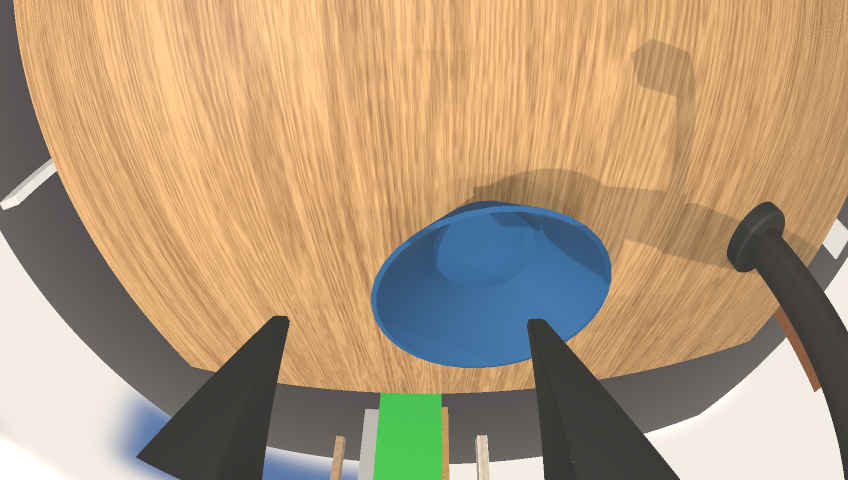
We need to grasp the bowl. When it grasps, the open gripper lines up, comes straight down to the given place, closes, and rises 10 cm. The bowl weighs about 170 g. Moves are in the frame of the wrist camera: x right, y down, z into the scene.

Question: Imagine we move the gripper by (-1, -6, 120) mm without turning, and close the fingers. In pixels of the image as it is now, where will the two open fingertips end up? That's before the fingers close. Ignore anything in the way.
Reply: (352, 272) and (474, 272)

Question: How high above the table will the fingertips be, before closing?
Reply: 28 mm

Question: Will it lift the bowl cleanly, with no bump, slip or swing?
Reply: No
